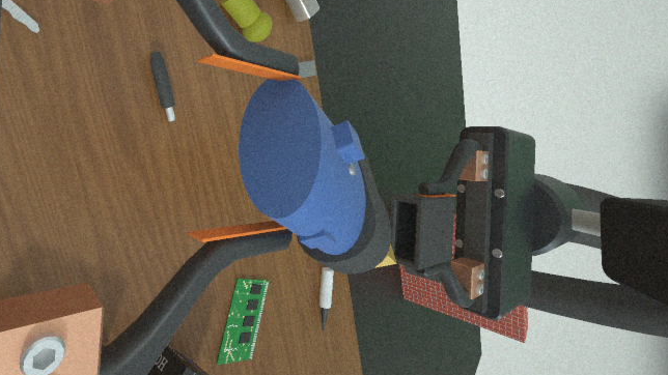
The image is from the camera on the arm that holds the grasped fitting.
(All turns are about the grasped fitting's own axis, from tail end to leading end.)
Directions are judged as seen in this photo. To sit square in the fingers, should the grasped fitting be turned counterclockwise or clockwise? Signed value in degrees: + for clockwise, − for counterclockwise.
26
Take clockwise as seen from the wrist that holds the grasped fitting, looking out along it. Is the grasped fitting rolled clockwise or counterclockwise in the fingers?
counterclockwise
